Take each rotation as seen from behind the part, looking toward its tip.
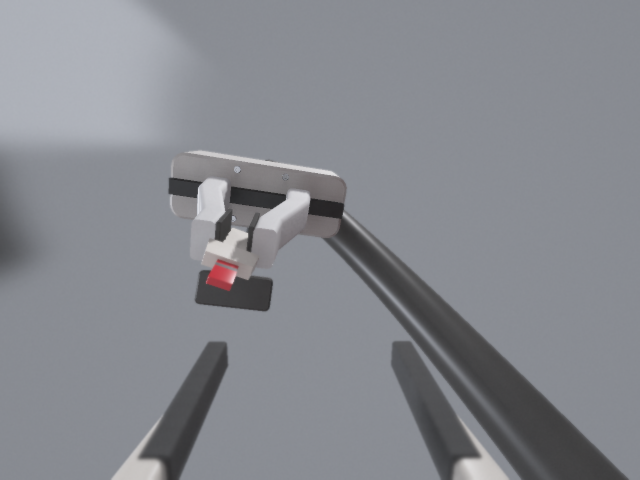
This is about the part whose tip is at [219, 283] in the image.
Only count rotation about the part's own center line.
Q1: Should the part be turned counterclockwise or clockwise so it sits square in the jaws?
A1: Clockwise
